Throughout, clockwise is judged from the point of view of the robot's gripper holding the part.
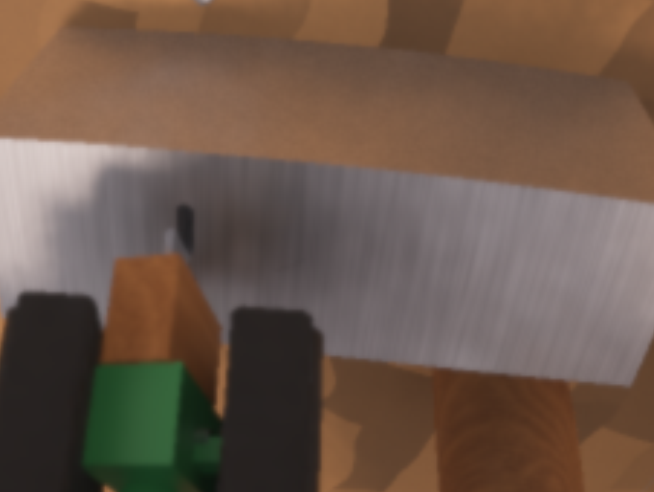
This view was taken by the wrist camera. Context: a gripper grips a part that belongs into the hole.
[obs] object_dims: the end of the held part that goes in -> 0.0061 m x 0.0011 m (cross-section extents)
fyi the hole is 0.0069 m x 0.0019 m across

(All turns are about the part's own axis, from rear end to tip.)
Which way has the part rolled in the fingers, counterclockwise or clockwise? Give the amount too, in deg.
16° counterclockwise
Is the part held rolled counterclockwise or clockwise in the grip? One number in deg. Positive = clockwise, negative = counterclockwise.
-16
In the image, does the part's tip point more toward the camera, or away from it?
away
